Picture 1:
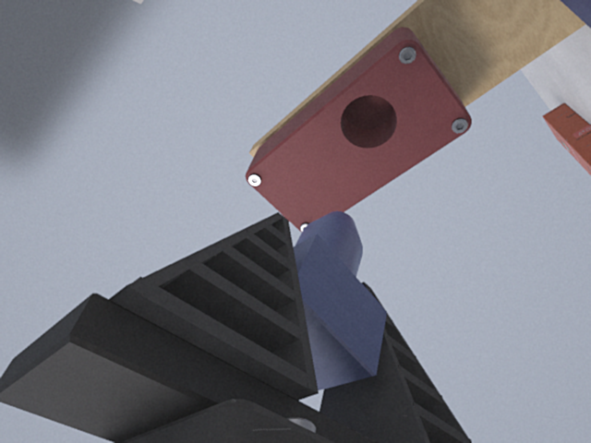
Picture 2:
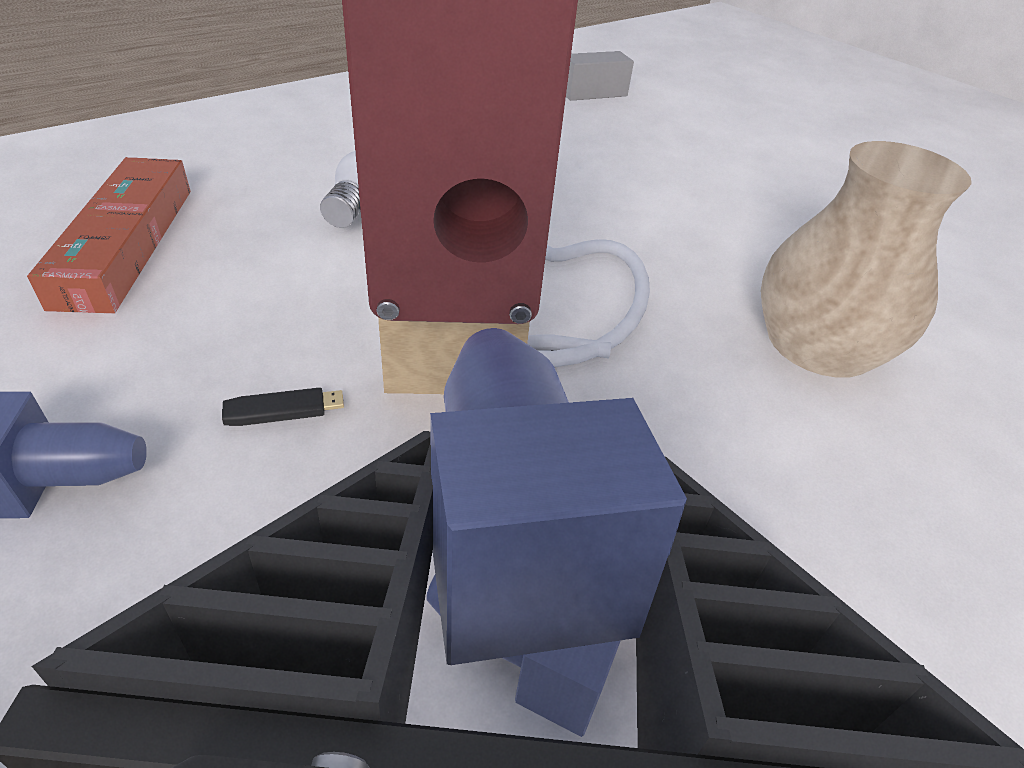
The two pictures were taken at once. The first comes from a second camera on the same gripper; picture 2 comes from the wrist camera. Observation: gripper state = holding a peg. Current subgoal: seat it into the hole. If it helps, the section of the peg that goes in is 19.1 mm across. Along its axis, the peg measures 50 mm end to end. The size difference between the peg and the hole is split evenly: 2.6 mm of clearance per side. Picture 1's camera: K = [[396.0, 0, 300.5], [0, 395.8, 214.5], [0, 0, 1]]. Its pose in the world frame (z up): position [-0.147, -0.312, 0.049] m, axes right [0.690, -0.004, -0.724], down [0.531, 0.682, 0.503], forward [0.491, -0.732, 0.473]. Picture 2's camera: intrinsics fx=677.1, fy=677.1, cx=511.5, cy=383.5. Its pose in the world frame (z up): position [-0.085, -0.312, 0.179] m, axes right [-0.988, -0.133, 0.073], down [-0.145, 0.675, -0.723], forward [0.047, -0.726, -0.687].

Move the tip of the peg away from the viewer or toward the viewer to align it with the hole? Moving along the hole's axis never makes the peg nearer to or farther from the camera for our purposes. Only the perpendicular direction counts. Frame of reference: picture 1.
toward

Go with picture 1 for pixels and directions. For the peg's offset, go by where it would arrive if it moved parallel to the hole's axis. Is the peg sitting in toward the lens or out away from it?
out

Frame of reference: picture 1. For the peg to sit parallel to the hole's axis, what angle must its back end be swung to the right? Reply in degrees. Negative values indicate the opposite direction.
10

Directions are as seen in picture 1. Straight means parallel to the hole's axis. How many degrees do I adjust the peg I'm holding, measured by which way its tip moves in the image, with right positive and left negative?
-10°

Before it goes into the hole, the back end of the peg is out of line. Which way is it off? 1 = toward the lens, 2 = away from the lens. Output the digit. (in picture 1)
1

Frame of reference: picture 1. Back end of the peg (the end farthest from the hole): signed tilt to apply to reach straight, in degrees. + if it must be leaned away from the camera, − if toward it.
2°
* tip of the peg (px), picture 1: (339, 224)
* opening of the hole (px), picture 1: (368, 122)
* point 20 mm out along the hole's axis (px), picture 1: (368, 142)
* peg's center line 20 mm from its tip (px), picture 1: (323, 264)
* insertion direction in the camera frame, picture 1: [0.13, -0.57, 0.81]
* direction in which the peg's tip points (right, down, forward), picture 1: [0.30, -0.53, 0.79]
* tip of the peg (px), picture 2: (490, 352)
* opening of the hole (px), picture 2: (480, 222)
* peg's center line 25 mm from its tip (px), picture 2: (518, 448)
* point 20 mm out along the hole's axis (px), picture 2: (482, 266)
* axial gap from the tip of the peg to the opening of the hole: 65 mm
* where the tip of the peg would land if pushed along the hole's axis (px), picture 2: (483, 178)
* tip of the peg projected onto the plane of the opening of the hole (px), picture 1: (346, 138)

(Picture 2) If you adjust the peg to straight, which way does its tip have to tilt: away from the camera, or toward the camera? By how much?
Toward the camera, 6 degrees

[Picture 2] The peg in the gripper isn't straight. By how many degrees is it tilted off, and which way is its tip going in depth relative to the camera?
6°, tip away from the camera

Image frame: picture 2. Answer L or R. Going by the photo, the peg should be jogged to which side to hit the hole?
L

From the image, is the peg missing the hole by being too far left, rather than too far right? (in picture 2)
No
